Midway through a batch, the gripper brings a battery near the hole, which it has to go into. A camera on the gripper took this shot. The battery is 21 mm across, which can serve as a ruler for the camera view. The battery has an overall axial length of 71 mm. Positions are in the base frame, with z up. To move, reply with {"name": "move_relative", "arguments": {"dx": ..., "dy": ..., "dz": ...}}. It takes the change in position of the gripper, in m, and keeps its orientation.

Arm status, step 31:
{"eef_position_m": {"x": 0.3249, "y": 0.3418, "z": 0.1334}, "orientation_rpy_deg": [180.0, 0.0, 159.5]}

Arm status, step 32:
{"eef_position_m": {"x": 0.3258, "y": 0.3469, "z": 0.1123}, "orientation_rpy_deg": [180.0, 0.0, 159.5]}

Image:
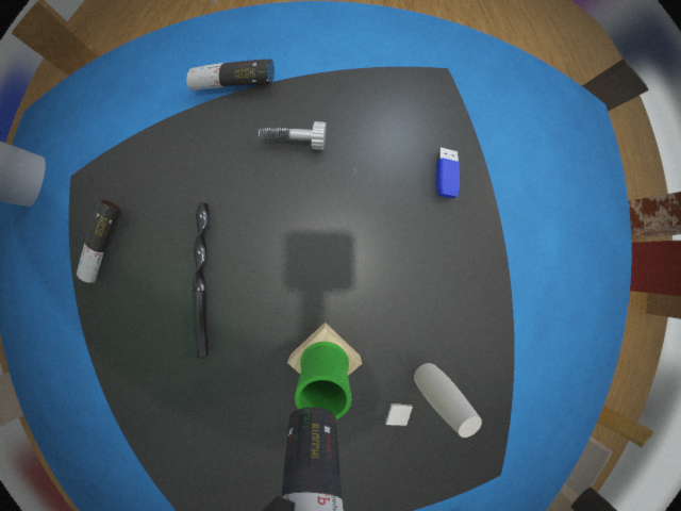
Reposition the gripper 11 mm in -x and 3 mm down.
{"name": "move_relative", "arguments": {"dx": -0.0110, "dy": 0.0000, "dz": -0.0030}}
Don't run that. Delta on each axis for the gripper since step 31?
{"x": 0.0009, "y": 0.0051, "z": -0.0211}
